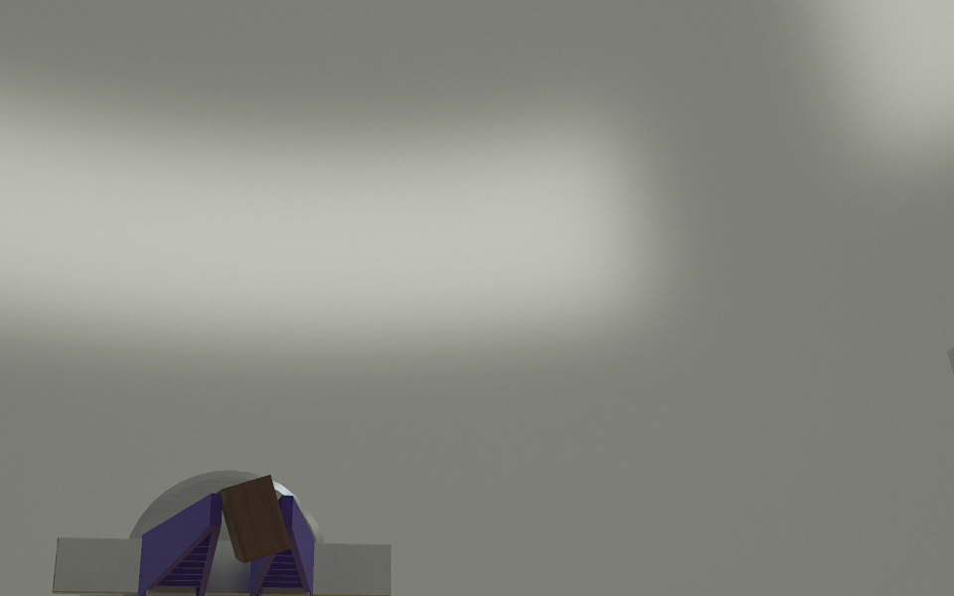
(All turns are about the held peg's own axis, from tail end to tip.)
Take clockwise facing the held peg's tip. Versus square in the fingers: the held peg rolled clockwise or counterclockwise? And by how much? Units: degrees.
19 degrees counterclockwise
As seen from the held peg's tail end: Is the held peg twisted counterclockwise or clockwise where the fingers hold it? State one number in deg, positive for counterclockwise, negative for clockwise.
-19
